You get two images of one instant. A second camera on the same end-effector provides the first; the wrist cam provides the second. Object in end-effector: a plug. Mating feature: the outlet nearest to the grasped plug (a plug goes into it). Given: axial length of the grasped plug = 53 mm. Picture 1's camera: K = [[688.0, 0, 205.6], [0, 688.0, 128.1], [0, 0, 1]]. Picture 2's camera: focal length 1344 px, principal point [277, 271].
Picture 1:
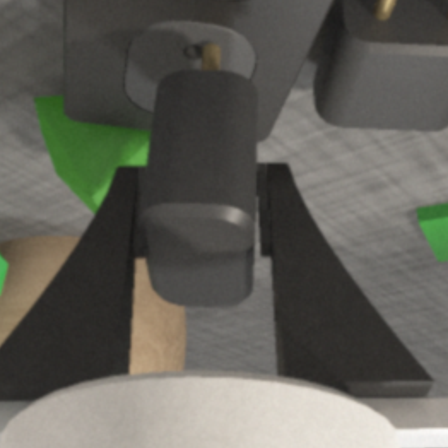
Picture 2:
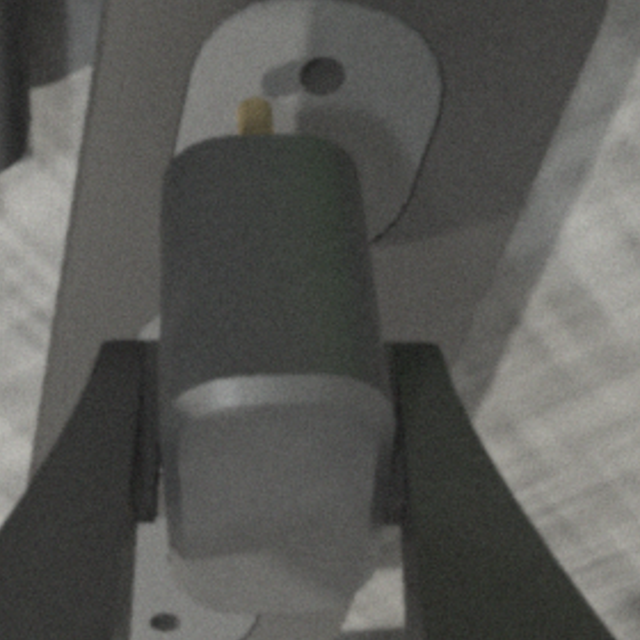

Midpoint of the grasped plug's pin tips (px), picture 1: [212, 76]
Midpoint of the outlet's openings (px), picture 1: [188, 75]
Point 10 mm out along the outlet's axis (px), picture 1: [186, 107]
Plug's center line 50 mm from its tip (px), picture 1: [199, 252]
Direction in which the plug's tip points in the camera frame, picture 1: [0.06, -0.77, 0.63]
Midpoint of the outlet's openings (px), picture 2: [304, 138]
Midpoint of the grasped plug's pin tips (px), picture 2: [254, 165]
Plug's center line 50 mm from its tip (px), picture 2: [275, 491]
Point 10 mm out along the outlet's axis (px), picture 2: [308, 185]
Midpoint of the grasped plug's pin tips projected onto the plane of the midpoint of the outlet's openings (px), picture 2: [254, 155]
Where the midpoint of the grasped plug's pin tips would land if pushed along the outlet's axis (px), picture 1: [213, 69]

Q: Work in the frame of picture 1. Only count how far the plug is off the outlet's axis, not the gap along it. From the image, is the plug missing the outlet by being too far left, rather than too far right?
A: No

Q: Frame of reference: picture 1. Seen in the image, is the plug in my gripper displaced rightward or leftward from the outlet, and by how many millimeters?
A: Rightward, 6 mm

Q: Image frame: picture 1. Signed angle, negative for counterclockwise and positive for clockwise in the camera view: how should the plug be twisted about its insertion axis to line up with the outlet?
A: 12°

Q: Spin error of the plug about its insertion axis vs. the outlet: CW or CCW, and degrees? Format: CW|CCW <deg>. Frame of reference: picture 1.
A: CCW 12

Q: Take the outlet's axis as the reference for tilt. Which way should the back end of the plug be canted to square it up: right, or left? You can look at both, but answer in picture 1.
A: It should be canted right.

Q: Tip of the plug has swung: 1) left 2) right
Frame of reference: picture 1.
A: 2

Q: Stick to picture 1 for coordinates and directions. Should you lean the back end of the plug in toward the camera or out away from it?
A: away

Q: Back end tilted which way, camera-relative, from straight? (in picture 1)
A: Toward the camera.

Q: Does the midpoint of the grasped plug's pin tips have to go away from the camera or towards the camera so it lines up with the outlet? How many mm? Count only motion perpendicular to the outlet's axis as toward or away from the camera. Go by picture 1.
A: Away, 3 mm

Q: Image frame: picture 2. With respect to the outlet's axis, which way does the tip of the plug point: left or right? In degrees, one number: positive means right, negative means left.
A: -1

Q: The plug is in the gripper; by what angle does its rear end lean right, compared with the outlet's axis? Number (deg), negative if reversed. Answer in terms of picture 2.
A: 1

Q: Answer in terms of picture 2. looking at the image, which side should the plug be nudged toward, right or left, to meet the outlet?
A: right

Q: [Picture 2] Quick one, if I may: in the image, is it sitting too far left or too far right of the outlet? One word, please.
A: left
